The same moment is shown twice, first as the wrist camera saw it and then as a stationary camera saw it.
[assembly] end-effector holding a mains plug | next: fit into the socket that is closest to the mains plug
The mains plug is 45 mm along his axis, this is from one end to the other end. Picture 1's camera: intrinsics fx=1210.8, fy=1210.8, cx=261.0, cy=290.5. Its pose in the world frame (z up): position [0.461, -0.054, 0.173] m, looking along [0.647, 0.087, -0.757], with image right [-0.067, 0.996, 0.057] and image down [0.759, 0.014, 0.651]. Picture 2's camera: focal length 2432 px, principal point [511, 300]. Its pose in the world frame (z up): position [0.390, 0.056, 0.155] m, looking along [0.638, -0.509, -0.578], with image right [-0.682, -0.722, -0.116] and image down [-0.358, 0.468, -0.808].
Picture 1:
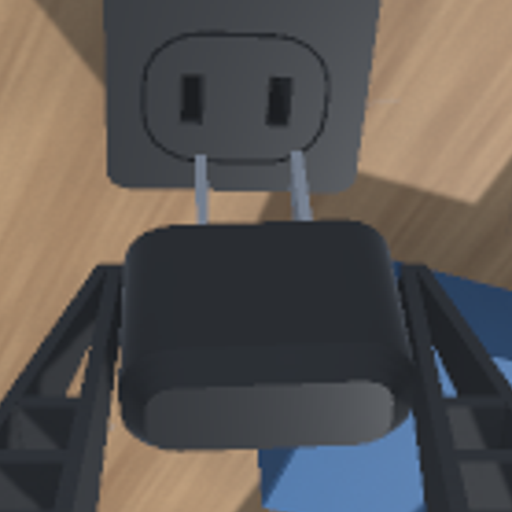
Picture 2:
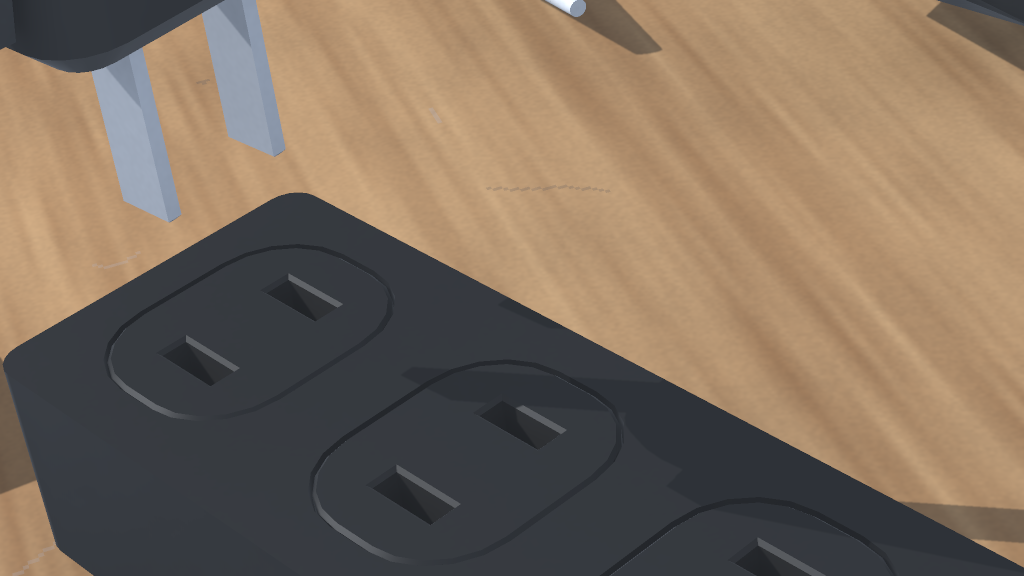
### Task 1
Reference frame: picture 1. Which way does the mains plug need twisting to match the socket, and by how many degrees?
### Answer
Clockwise, 4°
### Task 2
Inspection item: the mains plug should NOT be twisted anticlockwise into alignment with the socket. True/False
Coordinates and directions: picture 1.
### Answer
True
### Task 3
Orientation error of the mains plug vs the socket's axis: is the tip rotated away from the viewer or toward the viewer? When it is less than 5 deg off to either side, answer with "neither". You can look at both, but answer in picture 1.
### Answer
neither
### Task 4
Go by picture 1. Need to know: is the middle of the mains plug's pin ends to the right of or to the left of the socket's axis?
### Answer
right
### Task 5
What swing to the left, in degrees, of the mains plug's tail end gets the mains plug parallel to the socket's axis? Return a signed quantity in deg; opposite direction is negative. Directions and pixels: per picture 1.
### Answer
0
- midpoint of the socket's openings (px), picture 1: [235, 100]
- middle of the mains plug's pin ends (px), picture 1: [248, 171]
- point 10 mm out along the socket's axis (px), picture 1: [238, 138]
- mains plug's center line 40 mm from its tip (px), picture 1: [266, 382]
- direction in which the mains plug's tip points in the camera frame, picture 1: [-0.06, -0.65, 0.76]
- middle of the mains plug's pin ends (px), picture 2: [206, 178]
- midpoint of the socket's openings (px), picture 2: [250, 328]
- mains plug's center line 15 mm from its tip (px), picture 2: [173, 34]
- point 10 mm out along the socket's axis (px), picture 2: [230, 242]
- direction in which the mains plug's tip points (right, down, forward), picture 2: [0.12, 0.81, 0.58]
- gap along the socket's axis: 17.6 mm
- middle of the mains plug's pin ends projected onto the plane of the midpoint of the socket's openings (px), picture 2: [241, 333]
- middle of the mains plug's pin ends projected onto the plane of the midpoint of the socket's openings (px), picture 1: [242, 101]
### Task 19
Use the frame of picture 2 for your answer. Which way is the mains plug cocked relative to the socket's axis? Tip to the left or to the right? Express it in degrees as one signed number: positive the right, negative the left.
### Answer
0
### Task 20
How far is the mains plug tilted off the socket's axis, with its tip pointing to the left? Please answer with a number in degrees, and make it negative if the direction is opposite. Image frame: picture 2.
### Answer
0
